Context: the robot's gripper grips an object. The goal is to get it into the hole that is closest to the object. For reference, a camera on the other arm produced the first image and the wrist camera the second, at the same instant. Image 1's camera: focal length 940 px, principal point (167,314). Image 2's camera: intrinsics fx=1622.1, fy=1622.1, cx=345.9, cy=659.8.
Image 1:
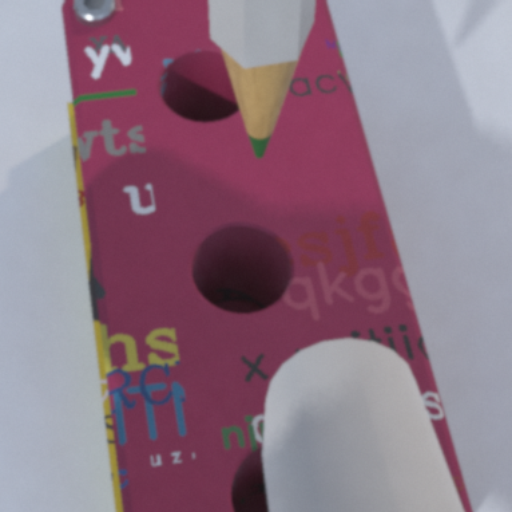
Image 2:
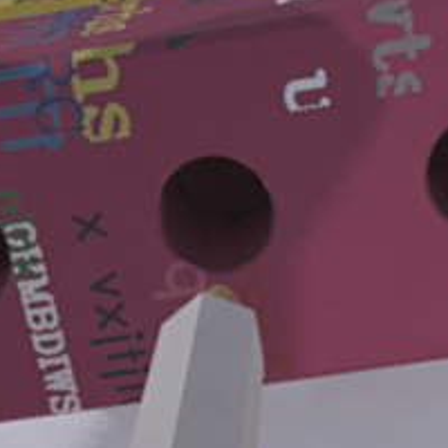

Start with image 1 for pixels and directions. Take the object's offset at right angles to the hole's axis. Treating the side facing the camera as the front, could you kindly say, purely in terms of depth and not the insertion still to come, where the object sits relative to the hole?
Behind it
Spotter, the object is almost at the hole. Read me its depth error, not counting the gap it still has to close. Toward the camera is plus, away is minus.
-2.5 mm
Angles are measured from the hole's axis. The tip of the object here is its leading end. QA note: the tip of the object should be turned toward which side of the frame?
Left
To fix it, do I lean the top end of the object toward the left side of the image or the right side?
Right side
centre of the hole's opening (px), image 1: (241,267)
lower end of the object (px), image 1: (259,154)
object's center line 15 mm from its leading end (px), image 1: (261,70)
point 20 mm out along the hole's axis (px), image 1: (252,190)
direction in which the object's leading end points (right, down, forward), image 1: [0.07, 0.46, 0.89]
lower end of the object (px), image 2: (222,286)
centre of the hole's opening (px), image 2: (215,215)
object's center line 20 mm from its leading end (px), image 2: (213,341)
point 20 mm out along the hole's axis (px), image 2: (203,269)
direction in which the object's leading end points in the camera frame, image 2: [-0.02, -0.47, 0.88]
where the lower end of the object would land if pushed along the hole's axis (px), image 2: (235,220)
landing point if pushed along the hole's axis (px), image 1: (245,252)
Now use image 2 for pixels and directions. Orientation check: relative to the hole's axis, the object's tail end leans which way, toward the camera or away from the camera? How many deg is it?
4 degrees toward
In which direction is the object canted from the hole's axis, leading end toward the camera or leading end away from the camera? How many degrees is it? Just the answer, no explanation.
4 degrees away
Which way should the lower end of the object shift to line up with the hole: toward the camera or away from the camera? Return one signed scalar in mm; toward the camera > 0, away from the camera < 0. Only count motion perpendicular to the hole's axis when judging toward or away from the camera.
0.0
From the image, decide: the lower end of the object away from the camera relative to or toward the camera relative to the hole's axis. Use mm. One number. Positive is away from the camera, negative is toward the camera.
0.0
